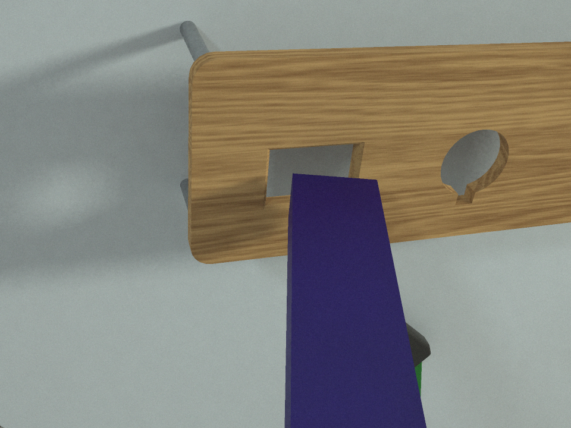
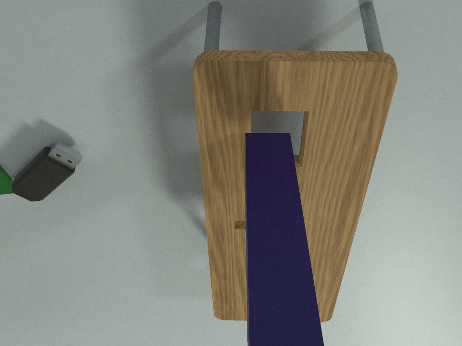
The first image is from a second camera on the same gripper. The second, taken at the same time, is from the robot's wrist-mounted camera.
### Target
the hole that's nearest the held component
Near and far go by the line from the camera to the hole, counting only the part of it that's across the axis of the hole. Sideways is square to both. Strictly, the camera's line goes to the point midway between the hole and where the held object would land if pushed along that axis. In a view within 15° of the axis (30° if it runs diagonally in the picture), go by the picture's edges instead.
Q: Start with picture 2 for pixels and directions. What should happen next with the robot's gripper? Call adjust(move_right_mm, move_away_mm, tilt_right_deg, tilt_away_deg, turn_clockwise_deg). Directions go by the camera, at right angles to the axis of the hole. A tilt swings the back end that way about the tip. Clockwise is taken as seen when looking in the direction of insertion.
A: adjust(3.7, -3.3, -2, 17, 0)
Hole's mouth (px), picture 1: [313, 176]
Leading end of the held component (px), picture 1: [331, 199]
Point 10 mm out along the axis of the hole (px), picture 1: [324, 194]
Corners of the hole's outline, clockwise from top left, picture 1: [270, 151], [361, 145], [352, 199], [266, 207]
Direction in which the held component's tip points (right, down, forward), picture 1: [0.01, -0.54, 0.84]
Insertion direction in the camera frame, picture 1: [-0.28, -0.56, 0.78]
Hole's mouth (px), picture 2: [276, 140]
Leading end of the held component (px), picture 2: [266, 162]
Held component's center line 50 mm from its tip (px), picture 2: [274, 253]
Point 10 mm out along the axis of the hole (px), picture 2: [277, 160]
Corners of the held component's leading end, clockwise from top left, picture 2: [245, 133], [290, 133], [286, 190], [245, 190]
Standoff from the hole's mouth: 8 mm
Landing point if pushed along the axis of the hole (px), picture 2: [266, 146]
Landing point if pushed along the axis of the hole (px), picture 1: [323, 185]
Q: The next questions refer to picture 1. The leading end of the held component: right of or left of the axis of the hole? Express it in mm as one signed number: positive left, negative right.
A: -1
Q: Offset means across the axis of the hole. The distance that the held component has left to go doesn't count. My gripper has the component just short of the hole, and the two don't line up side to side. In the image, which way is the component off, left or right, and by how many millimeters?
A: Right, 1 mm
